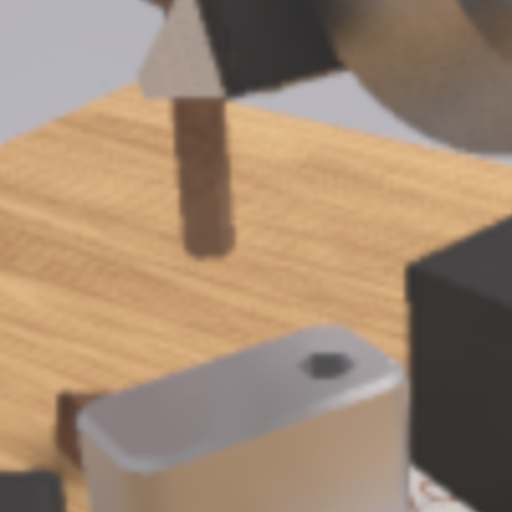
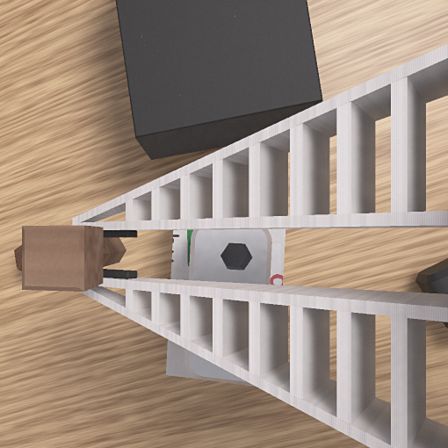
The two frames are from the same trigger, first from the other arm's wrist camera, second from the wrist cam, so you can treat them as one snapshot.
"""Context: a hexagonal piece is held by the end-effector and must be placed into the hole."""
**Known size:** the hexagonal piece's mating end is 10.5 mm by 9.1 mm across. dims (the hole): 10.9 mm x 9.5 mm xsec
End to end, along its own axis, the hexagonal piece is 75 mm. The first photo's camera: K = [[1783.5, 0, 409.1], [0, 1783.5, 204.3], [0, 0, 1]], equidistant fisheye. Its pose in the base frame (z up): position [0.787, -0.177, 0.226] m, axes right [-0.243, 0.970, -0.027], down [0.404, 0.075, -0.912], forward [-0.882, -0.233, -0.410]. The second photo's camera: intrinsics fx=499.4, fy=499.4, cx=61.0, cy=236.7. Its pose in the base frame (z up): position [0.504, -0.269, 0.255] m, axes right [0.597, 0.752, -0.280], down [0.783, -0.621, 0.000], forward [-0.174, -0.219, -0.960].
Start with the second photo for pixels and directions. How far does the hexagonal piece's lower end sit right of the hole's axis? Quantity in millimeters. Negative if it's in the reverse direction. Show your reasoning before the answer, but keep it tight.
Tip at (112, 250), hole at (236, 256)
Gap along the axis ≈ 6.9 mm
Pushed straight in, it lands at (115, 249)
Its miss has a component of 120.5 px left
Scale that way ≈ 2.77 px/mm
Offset = 120.5 / 2.77 = 43.5 mm
Answer: -43.5
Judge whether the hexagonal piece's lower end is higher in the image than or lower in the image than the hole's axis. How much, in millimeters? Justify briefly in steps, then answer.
Tip at (112, 250), hole at (236, 256)
Gap along the axis ≈ 6.9 mm
Pushed straight in, it lands at (115, 249)
Its miss has a component of 6.0 px up in the image
Scale that way ≈ 2.71 px/mm
Offset = 6.0 / 2.71 = 2.2 mm
Answer: 2.2 mm higher
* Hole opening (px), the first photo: (327, 365)
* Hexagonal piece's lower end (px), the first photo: (209, 249)
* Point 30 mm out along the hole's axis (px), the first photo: (319, 216)
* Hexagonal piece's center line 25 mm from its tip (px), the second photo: (98, 251)
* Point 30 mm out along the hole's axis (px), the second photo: (242, 260)
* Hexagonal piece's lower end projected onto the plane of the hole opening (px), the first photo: (212, 280)
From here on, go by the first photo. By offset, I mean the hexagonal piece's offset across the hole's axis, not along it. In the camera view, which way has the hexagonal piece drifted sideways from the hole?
To the left
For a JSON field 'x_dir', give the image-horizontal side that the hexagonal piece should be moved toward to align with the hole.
right
